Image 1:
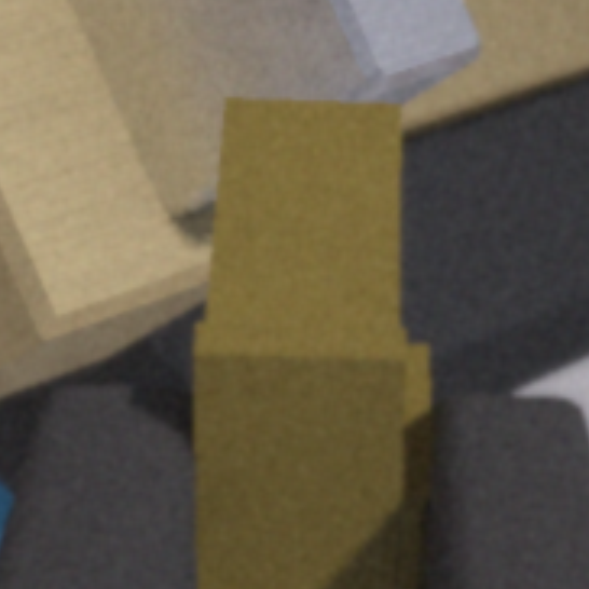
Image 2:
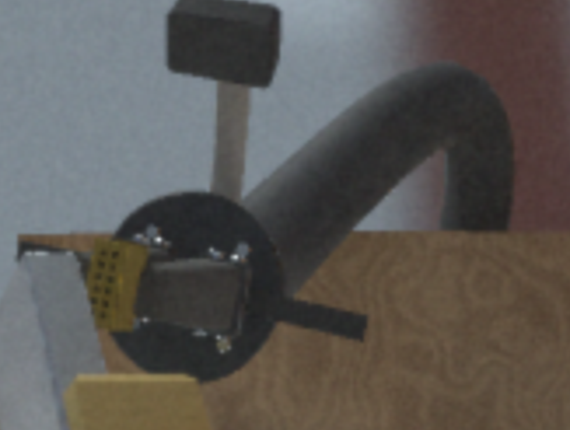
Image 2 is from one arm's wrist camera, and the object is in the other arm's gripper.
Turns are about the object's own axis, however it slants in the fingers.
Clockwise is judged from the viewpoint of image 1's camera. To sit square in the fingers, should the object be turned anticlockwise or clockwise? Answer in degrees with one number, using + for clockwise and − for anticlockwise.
0

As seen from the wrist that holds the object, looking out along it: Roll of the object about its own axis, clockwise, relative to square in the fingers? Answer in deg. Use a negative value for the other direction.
0
